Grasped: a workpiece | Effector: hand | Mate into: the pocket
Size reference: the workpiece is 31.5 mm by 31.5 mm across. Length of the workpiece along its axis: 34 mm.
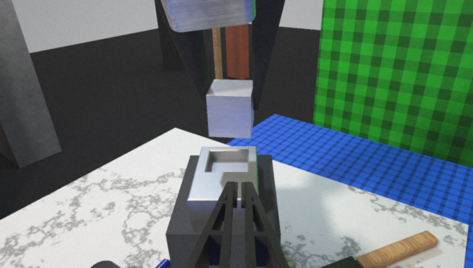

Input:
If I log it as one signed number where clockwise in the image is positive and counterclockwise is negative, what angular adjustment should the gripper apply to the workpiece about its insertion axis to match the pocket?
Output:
-5°
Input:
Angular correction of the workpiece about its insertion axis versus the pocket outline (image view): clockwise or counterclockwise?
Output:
counterclockwise
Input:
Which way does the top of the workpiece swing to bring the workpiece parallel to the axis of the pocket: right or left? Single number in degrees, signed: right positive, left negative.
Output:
-1
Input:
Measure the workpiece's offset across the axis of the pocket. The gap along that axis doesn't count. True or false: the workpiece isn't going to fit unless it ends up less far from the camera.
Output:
True
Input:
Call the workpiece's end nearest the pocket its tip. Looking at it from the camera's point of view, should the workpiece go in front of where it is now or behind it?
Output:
front
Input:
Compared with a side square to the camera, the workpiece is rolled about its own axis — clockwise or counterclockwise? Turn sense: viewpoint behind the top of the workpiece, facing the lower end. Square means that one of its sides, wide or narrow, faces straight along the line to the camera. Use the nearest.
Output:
Clockwise
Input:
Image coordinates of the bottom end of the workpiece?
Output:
(232, 127)
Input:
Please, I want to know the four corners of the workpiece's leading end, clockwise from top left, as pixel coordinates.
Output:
(216, 117), (253, 119), (250, 138), (208, 136)
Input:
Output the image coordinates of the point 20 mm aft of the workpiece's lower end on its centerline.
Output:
(231, 104)
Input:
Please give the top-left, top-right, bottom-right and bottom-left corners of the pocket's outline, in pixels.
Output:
(210, 150), (247, 149), (247, 171), (205, 171)
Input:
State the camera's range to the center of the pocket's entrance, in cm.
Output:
26.4 cm
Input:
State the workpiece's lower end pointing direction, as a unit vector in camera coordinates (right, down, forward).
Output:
[0.02, 0.87, 0.50]
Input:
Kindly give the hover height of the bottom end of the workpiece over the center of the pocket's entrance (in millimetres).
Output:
28
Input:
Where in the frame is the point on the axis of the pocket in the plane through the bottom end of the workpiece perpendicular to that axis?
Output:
(226, 129)
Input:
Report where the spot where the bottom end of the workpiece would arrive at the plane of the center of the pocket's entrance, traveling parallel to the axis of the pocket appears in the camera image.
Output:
(233, 157)
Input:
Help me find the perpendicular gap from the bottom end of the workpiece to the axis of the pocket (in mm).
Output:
6
